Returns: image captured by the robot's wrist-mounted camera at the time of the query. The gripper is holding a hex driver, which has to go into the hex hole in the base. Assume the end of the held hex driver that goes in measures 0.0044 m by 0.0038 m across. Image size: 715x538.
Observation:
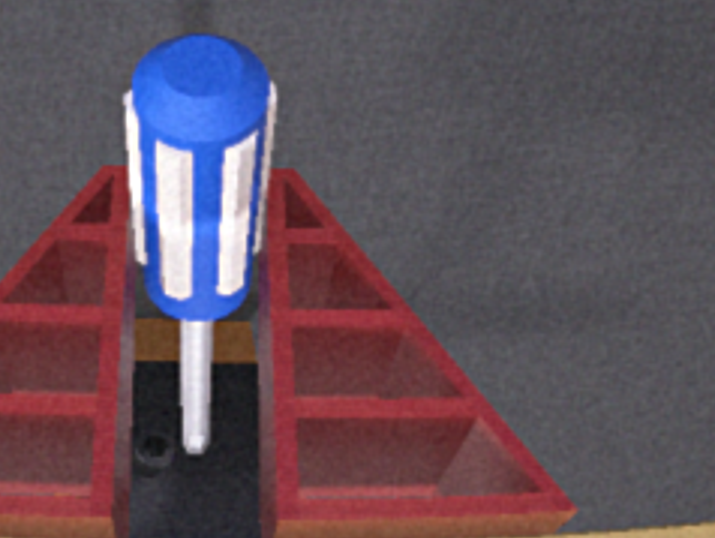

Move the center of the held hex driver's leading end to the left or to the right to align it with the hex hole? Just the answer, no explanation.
left

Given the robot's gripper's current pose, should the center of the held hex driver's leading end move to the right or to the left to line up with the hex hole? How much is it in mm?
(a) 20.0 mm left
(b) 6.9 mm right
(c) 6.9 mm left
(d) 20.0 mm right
c

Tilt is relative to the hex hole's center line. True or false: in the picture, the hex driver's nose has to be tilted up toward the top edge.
False

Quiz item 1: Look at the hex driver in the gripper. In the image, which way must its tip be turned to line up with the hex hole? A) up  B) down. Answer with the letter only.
B

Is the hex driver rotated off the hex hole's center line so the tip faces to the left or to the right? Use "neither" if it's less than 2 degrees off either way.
right

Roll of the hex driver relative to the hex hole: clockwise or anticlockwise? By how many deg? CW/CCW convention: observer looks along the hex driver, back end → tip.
Can't tell exactly from this view: somewhere between 23.0 degrees clockwise and 8.0 degrees anticlockwise. A closer look or another angle would help.
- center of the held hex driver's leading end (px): x=195, y=444
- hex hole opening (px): x=155, y=445
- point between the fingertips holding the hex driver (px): x=198, y=205
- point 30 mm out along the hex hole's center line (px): x=212, y=374
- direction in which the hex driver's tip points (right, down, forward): [-0.07, 0.58, 0.81]
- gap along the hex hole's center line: 1.7 mm
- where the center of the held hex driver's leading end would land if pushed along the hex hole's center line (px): x=192, y=448
